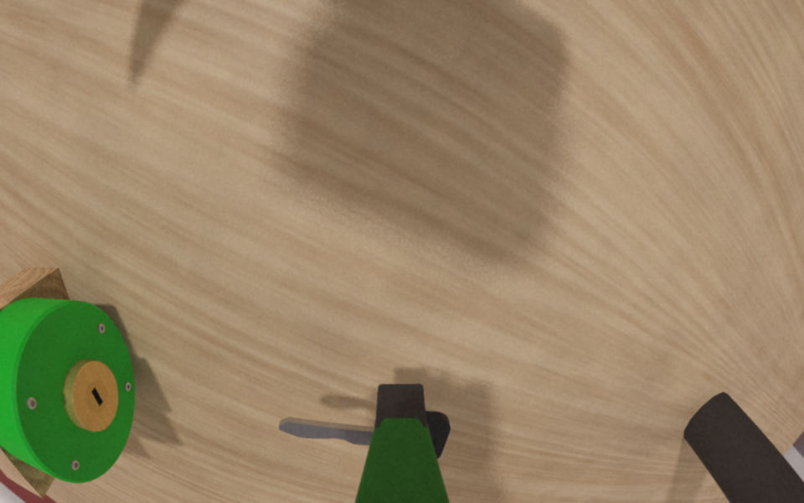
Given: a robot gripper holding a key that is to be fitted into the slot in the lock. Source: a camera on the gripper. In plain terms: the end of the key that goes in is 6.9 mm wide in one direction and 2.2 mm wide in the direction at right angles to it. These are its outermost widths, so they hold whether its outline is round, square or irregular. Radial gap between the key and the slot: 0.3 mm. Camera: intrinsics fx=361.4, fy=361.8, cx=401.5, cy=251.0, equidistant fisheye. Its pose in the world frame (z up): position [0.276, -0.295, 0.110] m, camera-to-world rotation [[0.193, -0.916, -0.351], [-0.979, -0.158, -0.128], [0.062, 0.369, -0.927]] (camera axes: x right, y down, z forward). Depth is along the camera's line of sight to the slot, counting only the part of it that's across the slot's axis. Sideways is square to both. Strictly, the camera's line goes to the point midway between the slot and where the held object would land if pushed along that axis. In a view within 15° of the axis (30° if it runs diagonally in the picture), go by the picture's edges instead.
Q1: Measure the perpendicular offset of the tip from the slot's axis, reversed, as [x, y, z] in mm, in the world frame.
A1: [0.1, 0.0, -1.1]
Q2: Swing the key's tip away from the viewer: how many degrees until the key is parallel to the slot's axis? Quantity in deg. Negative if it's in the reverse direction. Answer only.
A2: 7
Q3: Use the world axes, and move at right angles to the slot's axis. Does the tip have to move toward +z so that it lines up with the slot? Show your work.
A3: Move toward the bottom of the picture ≈ -0.9 mm, along [-0.64, -0.13, 0.76]
Move away from the viewer ≈ 0.7 mm, along [-0.74, -0.15, -0.66]
z: -0.9 × 0.76 + 0.7 × -0.66 = -1.1 mm
So: No
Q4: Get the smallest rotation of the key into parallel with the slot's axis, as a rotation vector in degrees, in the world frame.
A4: [0, 0, 10]
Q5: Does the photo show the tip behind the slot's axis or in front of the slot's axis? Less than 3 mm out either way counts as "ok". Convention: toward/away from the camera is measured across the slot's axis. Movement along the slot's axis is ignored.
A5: ok
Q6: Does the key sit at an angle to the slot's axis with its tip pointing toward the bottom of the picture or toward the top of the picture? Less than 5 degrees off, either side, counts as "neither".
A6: Up
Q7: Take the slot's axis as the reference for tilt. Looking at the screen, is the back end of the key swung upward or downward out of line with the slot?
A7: downward
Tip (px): (279, 425)
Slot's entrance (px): (97, 396)
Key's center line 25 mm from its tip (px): (360, 435)
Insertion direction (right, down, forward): [-1.00, 0.03, -0.06]
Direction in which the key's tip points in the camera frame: [-0.99, -0.13, -0.12]
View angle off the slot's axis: 45 degrees
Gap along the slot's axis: 77.3 mm
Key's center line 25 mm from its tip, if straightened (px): (360, 426)
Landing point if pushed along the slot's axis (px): (95, 398)
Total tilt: 10 degrees
